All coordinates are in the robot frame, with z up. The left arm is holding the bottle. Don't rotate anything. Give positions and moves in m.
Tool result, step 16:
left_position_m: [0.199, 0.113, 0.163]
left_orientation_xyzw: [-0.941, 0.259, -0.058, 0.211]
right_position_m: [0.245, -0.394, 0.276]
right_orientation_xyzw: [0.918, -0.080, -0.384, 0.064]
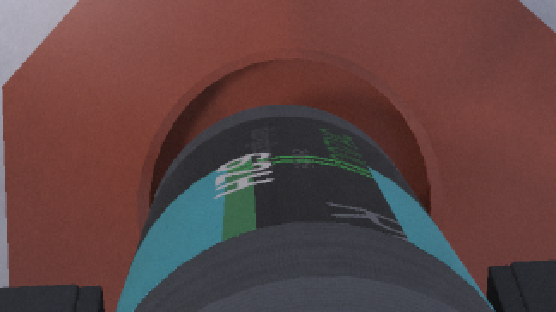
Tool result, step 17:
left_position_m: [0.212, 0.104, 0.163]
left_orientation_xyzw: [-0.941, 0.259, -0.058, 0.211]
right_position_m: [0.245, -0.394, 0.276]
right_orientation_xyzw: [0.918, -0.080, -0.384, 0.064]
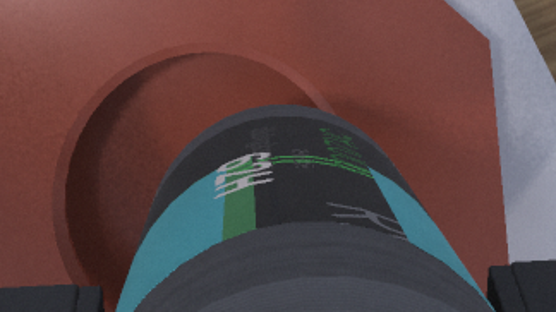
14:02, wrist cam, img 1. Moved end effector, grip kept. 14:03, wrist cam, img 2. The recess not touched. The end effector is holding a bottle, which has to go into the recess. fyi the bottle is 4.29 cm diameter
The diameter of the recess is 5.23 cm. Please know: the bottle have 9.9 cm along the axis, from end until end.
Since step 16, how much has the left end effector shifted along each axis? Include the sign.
[0.013, -0.009, 0.000]
